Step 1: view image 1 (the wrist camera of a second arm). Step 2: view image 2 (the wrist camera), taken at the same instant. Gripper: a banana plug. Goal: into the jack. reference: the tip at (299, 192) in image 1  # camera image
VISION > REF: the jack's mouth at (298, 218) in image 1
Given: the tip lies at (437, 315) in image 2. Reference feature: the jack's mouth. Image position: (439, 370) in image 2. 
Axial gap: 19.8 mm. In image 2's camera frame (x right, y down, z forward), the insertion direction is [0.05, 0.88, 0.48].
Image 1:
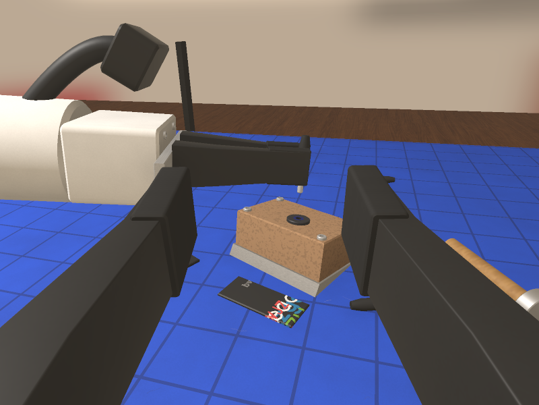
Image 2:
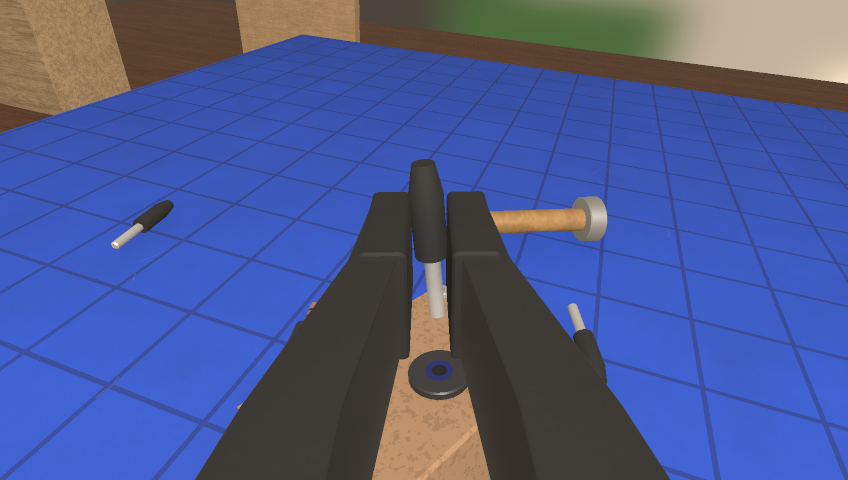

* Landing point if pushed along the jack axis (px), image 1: (297, 218)
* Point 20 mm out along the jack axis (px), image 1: (301, 192)
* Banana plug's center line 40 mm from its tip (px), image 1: (305, 136)
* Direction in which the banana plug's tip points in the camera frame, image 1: [-0.07, 0.96, 0.28]
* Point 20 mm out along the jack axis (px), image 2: (436, 312)
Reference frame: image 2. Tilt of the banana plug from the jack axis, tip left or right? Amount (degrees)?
Right, 2.5 deg
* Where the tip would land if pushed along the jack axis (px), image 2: (439, 373)
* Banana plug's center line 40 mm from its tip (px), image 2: (423, 166)
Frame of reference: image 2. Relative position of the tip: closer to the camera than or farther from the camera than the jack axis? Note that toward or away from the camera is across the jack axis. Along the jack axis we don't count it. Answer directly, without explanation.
Closer
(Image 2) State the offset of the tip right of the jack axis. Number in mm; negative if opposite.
0.2
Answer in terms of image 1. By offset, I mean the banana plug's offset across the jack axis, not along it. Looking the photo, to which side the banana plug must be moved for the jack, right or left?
Right
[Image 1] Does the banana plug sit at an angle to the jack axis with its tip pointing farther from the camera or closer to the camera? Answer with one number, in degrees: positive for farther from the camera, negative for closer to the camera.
-2.5
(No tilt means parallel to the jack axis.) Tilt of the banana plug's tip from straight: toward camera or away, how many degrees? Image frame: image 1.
Toward, 2.5°
